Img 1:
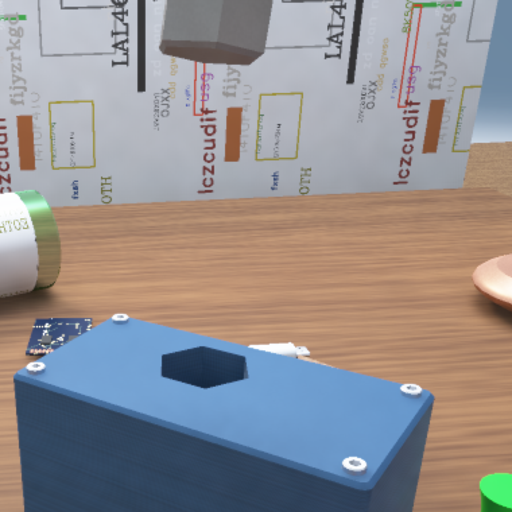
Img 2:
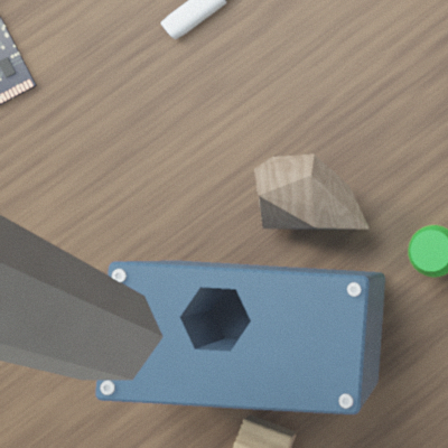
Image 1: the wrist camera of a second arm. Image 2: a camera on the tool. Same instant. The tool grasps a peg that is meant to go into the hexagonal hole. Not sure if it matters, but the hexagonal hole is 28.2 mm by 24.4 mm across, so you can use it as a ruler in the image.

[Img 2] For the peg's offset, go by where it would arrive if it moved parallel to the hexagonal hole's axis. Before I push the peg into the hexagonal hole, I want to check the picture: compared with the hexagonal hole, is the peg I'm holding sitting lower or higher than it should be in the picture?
higher
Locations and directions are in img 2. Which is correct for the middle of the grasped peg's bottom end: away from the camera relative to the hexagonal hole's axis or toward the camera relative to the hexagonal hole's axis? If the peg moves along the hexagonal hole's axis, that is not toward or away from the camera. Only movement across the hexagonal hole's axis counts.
Away
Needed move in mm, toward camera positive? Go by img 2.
2.4 mm
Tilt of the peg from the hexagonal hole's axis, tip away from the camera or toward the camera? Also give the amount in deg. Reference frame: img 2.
Away, 4 deg
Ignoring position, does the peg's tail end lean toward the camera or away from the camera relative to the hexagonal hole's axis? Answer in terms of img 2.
Toward
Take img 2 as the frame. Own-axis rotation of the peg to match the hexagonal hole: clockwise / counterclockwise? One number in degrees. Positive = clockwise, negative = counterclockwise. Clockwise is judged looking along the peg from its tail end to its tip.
+4
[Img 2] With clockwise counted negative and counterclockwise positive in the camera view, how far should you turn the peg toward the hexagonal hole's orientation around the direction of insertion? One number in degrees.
-4°
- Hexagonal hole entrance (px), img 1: x=204, y=366
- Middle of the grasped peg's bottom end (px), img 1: x=208, y=56
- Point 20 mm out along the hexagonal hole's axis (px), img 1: x=206, y=301
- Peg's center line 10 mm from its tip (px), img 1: x=215, y=11
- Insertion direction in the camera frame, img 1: [0.02, 0.89, 0.46]
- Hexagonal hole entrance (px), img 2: x=215, y=319
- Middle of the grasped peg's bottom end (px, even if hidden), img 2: x=116, y=337
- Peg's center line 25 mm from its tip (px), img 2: x=77, y=322
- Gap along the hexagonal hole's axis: 82.3 mm
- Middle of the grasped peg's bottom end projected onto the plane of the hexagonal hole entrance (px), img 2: x=208, y=315
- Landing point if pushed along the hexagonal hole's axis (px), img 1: x=197, y=362
